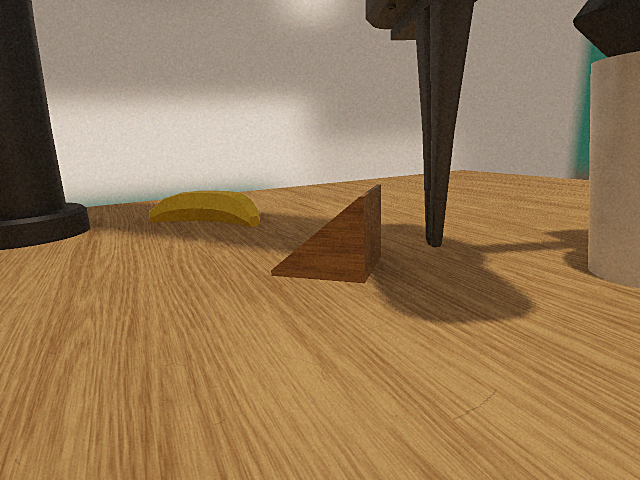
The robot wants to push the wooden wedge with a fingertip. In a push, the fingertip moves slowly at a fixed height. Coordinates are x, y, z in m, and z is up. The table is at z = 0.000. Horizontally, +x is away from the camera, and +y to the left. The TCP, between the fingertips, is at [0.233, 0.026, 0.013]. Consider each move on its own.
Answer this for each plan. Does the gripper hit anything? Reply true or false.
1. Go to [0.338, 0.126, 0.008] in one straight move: true
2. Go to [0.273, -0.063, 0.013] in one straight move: false
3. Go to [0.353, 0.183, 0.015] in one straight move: true
